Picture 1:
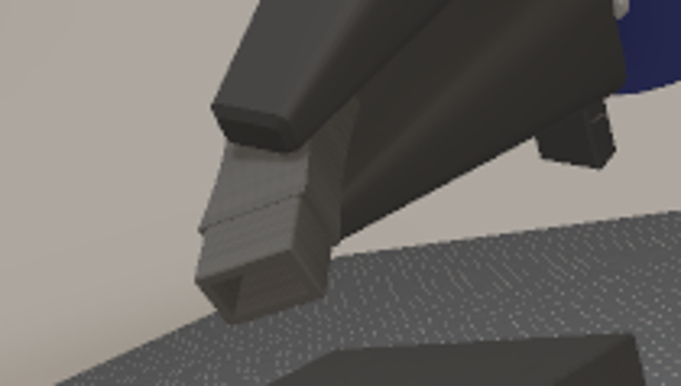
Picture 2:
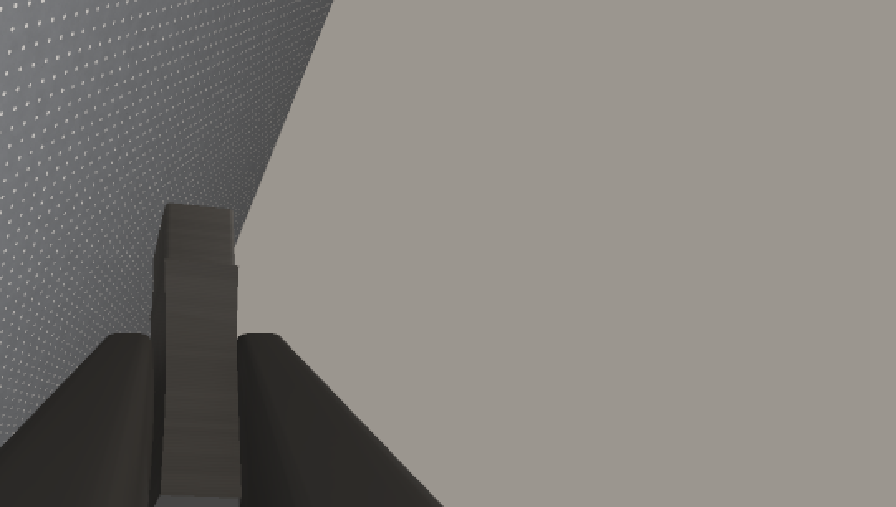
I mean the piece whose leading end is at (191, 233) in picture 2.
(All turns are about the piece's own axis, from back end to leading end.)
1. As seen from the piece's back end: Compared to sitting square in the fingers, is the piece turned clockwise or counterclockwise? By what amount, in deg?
10° clockwise

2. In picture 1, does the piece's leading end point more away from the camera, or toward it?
Toward
